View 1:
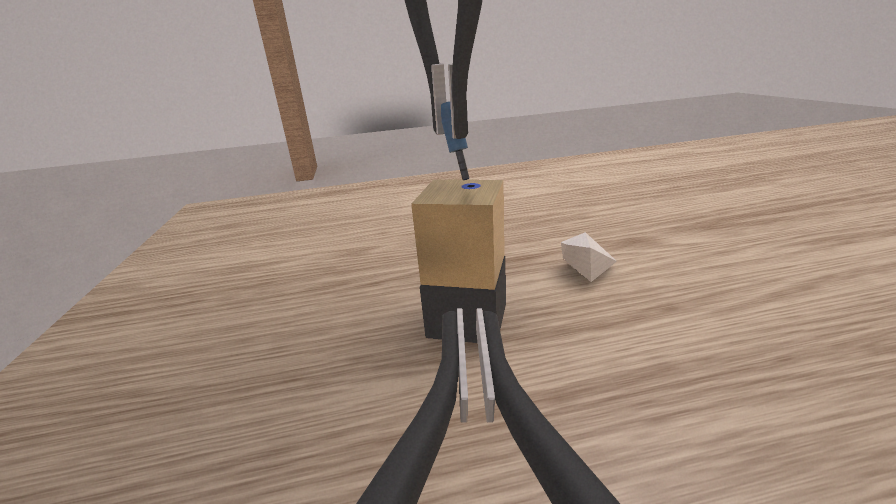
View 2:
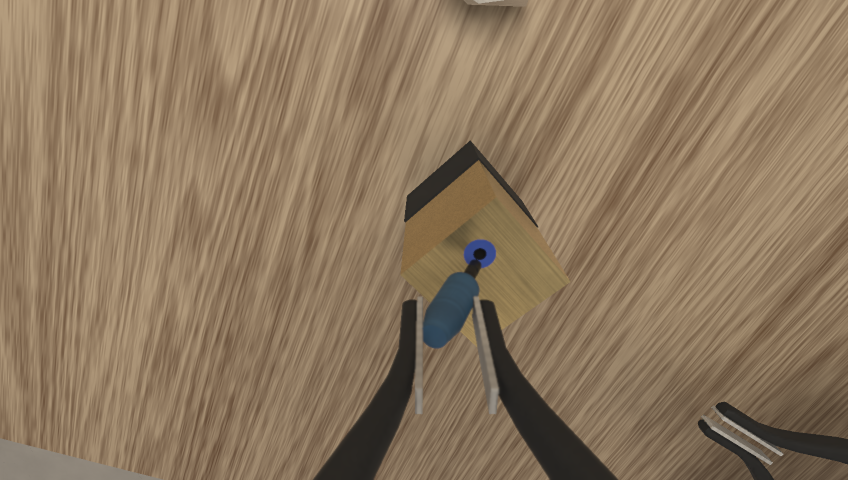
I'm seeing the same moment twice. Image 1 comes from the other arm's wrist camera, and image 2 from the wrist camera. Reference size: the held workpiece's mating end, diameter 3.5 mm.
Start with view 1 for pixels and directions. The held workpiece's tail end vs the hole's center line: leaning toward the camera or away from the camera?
away
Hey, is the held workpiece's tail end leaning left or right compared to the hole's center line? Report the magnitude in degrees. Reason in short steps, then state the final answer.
Tip at [466, 179]
30 mm back along its center line: [450, 115]
If it were straight, that would be at [462, 113]
The difference has a component of 13.2 px left
At about 2.24 px/mm, that's 13.2 / 2.24 = 5.9 mm
Its tail end leans asin(5.9 / 30) = 11° that way, so its tip points right
Answer: left, 11 deg
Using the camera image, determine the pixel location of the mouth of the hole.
[471, 186]
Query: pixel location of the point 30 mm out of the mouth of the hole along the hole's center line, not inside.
[467, 120]
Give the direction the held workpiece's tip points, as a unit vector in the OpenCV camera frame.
[0.25, 0.96, 0.14]
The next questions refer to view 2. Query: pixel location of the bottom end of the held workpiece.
[476, 264]
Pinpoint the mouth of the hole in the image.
[479, 254]
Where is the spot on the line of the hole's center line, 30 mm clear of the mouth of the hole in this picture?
[495, 314]
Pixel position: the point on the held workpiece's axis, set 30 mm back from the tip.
[441, 322]
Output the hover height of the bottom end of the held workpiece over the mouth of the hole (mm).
3.1 mm
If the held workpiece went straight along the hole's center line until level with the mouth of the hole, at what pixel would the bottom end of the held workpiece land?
[474, 259]
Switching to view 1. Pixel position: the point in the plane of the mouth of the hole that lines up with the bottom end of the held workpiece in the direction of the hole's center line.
[466, 186]
